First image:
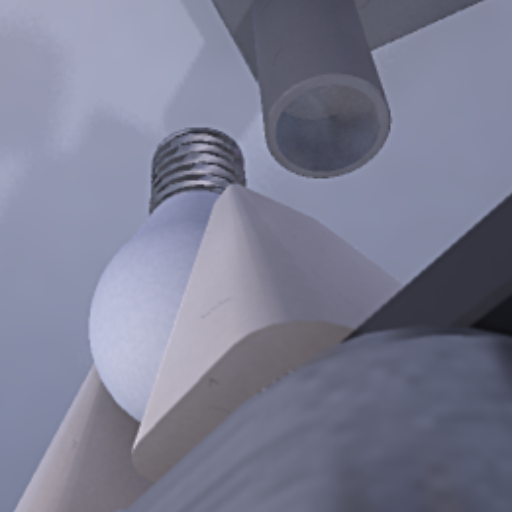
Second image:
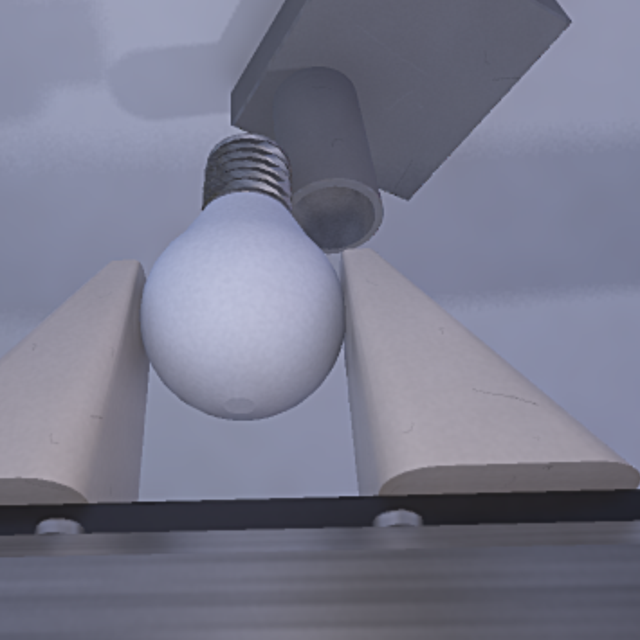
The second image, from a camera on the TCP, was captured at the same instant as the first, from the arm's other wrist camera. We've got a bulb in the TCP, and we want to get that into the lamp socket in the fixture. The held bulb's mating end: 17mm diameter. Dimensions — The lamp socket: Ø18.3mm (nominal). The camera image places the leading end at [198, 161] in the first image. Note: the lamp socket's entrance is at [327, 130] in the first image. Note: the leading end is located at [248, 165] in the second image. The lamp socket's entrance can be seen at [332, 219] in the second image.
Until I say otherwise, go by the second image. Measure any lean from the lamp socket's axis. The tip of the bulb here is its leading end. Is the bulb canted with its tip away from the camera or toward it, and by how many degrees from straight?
Tip toward the camera, 2°

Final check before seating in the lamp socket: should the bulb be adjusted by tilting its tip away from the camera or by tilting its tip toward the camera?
It should be adjusted by tilting its tip 2° away from the camera.

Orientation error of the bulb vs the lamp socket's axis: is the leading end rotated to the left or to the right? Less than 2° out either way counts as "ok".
Right

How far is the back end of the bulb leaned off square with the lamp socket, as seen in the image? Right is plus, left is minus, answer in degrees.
-2°

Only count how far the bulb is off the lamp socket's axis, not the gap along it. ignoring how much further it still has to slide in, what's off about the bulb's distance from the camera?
it's too close

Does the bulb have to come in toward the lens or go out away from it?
out

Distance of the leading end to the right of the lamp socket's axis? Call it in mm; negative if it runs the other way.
-16.0

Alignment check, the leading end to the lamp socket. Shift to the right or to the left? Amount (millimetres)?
16.0 mm right
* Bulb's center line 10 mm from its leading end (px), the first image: [198, 199]
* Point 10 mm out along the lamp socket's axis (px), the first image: [335, 165]
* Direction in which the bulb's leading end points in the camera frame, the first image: [-0.01, -0.74, 0.67]
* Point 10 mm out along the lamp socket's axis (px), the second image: [337, 252]
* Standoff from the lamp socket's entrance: 0.6 mm
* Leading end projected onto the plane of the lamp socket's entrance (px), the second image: [248, 163]
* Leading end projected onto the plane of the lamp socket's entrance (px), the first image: [198, 159]
